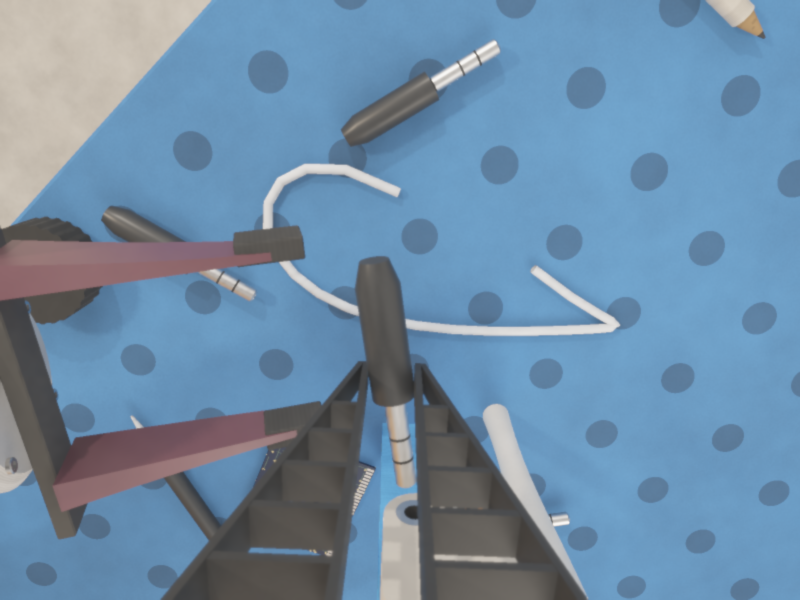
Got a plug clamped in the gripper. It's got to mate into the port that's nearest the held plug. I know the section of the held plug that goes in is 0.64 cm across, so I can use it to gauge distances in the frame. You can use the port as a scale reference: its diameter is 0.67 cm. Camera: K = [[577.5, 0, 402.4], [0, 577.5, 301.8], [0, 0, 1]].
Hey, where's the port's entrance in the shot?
(414, 512)

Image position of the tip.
(406, 483)

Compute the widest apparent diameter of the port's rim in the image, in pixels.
22 px

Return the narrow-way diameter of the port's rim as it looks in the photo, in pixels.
14 px

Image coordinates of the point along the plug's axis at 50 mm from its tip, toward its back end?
(384, 331)

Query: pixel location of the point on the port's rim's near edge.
(414, 519)

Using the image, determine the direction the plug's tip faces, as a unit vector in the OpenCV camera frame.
[0.12, 0.94, 0.32]

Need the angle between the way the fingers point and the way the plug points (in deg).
90°

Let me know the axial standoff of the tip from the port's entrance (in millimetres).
10.5 mm

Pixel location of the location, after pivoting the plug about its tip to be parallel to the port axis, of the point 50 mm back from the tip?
(415, 330)

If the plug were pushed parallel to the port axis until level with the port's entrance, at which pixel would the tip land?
(404, 512)

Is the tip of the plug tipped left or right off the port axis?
right

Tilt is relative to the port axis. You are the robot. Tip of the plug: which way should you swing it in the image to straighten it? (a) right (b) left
b
